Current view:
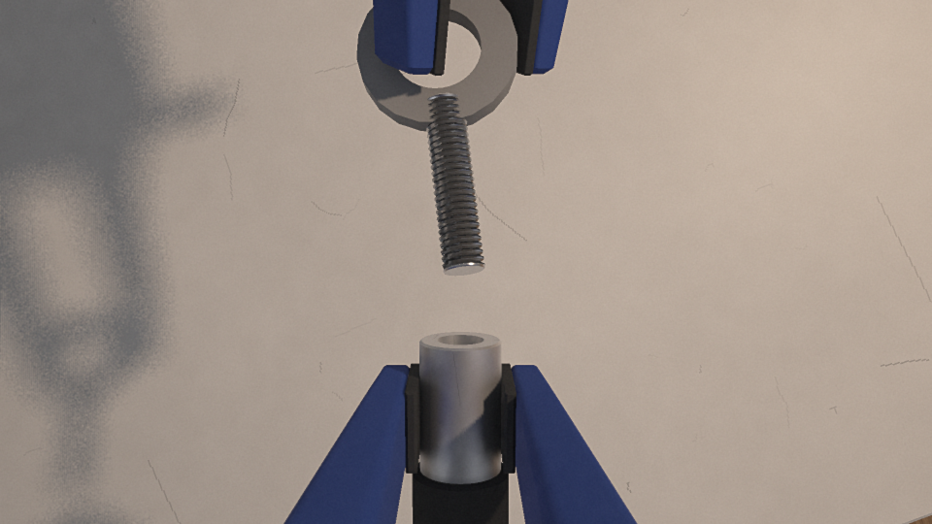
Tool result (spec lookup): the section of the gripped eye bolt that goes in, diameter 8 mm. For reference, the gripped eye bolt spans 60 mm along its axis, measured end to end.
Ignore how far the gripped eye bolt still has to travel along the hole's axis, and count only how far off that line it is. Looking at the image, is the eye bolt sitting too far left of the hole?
No

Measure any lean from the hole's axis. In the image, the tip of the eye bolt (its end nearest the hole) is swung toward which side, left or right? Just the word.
right

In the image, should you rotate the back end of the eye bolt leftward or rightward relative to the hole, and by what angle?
Rightward, 7°

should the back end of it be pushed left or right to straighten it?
right

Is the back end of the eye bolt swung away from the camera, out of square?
Yes

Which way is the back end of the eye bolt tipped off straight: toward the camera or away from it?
The back end is tipped away from the camera.
